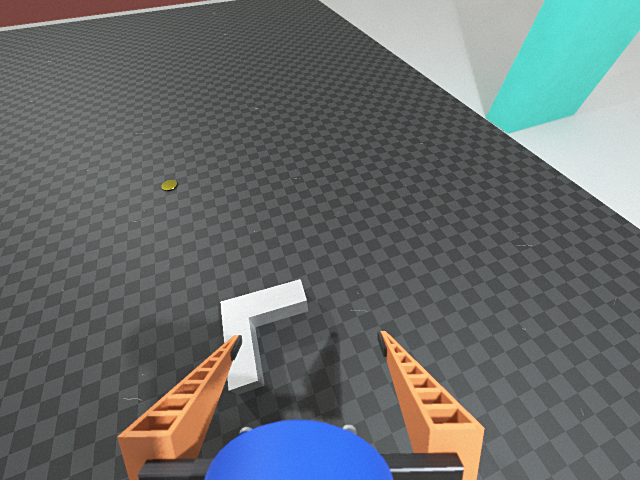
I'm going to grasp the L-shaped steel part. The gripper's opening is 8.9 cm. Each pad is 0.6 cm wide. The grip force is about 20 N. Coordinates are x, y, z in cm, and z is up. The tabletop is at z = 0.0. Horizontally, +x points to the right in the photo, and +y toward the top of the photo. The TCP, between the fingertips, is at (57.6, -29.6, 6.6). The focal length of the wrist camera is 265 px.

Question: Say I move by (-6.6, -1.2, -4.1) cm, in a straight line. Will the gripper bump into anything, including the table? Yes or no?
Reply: No

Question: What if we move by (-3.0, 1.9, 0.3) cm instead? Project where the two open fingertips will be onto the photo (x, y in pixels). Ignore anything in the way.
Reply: (202, 309) and (330, 305)

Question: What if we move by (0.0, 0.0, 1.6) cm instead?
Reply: (235, 331) and (381, 327)
